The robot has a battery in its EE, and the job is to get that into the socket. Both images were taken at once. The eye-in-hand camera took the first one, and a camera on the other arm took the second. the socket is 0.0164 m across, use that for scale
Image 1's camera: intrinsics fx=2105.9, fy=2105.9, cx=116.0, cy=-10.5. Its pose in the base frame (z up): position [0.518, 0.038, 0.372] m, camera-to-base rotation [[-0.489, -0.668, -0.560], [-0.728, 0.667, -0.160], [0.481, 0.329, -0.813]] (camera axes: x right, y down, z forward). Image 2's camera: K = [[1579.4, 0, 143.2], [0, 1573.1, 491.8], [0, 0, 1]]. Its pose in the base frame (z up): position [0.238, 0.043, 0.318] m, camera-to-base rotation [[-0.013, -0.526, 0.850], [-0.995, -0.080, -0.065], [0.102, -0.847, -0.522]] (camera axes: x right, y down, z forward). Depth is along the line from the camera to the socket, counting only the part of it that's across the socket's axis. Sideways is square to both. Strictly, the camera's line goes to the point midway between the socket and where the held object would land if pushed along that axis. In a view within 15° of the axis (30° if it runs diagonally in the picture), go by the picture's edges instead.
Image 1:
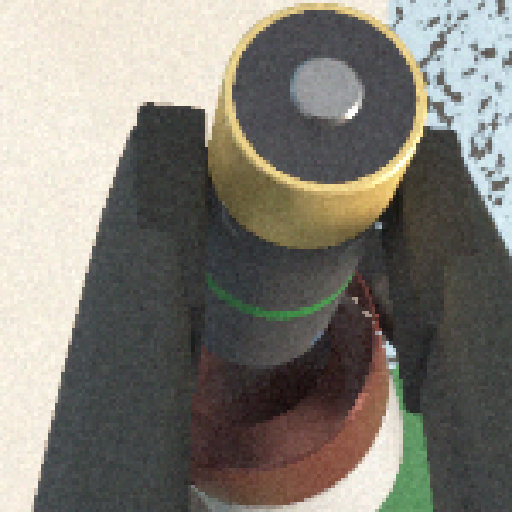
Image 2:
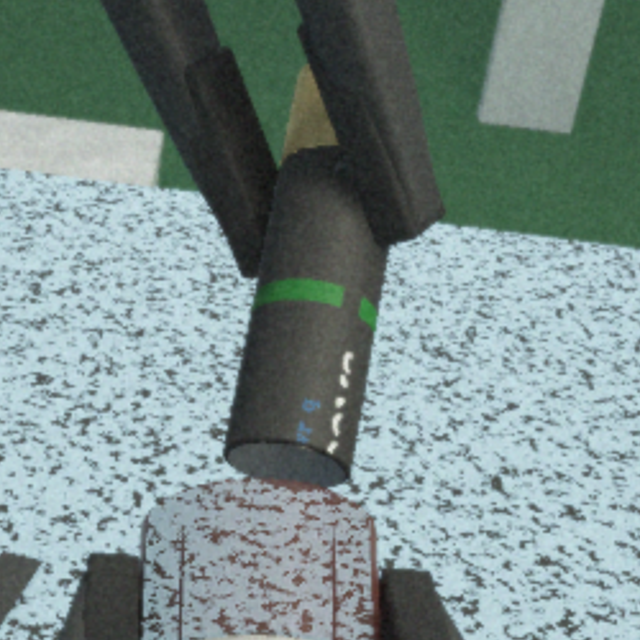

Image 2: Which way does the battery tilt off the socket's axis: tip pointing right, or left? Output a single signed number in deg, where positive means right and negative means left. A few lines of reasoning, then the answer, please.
Tip at (285, 466)
30 mm back along its center line: (329, 230)
If it were straight, that would be at (285, 246)
The difference has a component of 43.7 px right
At about 8.58 px/mm, that's 43.7 / 8.58 = 5.1 mm
Its rear end leans asin(5.1 / 30) = 10° that way, so its tip points left
Final answer: -10
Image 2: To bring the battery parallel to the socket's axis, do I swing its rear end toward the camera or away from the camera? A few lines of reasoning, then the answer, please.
Tip at (285, 466)
30 mm back along its center line: (329, 230)
If it were straight, that would be at (285, 246)
The difference has a component of 20.4 px toward the camera
At about 5.22 px/mm, that's 20.4 / 5.22 = 3.9 mm
Its rear end leans asin(3.9 / 30) = 7° that way, so its tip points away from the camera
Final answer: Away
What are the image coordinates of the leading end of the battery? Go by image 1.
(256, 290)
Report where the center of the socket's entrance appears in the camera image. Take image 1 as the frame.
(244, 338)
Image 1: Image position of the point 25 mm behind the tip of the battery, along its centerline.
(285, 206)
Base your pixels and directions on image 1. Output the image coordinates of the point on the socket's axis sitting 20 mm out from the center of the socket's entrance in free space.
(214, 277)
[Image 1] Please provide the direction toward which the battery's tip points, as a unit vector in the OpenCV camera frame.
[-0.03, 0.40, 0.92]
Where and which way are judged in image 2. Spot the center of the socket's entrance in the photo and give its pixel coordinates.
(258, 532)
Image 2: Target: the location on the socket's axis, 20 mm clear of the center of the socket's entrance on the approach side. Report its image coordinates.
(259, 374)
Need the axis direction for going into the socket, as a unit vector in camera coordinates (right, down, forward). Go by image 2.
[-0.04, 0.88, -0.47]
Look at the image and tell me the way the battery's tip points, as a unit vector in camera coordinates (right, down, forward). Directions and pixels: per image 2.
[-0.20, 0.92, -0.33]
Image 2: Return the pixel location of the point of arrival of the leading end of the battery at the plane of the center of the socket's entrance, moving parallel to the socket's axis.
(286, 534)
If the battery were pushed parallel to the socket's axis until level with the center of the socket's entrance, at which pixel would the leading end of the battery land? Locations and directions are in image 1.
(266, 315)
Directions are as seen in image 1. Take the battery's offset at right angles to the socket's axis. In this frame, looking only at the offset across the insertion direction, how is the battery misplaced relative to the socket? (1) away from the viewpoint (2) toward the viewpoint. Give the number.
1
